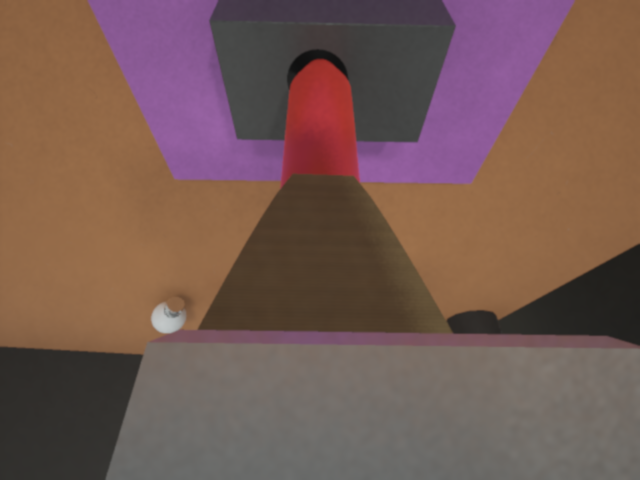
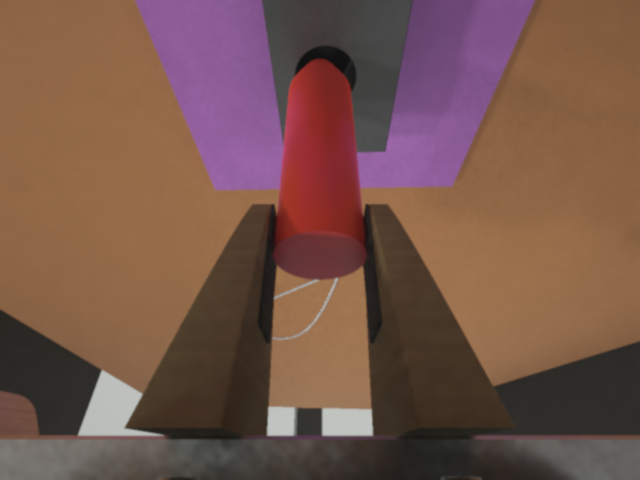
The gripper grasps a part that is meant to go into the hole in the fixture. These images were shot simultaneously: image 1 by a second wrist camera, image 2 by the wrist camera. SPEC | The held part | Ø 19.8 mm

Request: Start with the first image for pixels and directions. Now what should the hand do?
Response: Move the part 1 mm left and 2 mm farther from the camera. Then push it straight in.
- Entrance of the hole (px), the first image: (317, 81)
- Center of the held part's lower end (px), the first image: (320, 76)
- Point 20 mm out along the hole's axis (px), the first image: (317, 116)
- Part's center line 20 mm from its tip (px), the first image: (320, 111)
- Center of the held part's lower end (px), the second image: (319, 76)
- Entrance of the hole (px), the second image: (325, 78)
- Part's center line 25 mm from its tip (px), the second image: (319, 121)
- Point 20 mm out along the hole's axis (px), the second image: (325, 113)
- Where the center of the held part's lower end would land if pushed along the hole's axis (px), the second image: (319, 75)
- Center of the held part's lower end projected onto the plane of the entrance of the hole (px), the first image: (320, 76)
